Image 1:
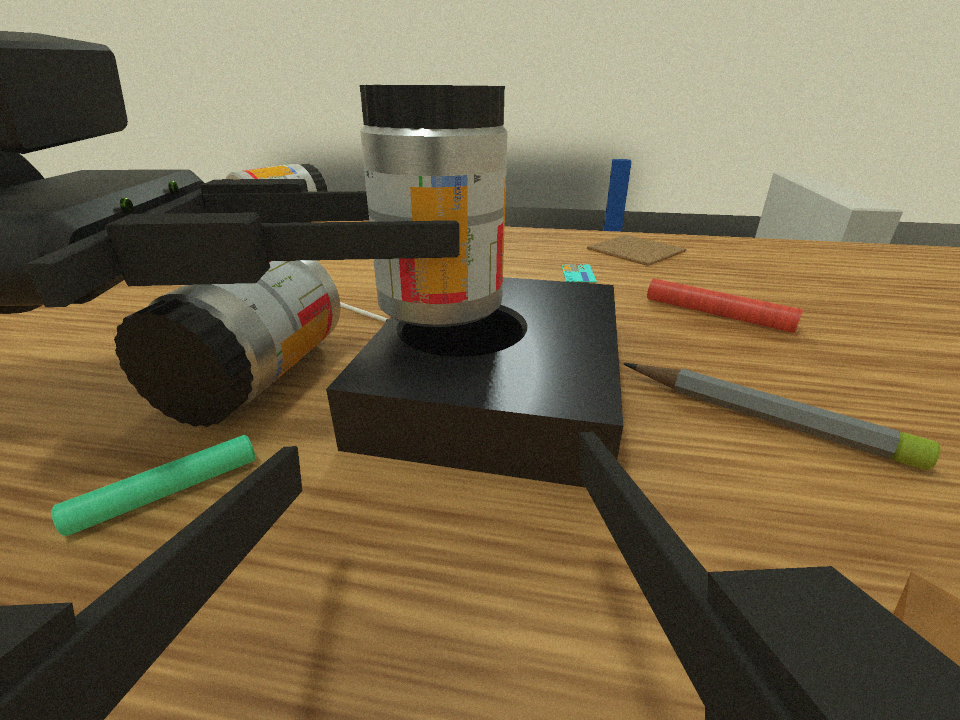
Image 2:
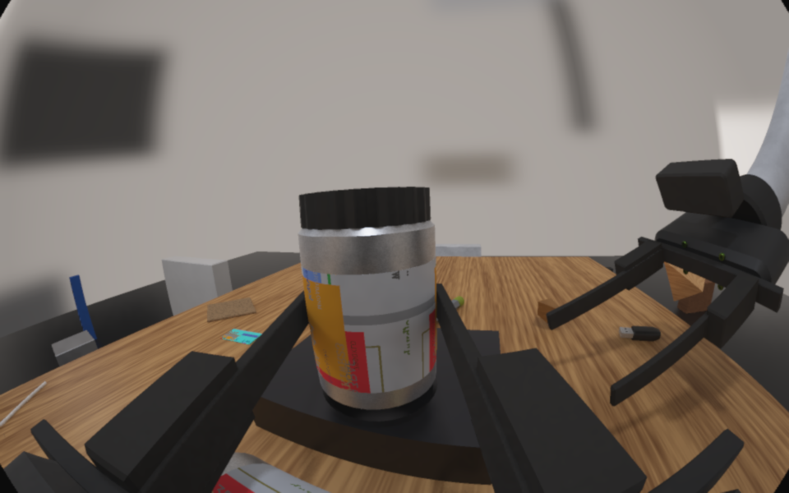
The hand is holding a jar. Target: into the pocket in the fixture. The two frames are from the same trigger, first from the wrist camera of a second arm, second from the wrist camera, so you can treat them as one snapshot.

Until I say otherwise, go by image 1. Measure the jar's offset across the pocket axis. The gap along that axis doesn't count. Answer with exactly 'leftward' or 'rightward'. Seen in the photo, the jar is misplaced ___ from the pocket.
leftward

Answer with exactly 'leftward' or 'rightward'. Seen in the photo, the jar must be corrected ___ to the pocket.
rightward
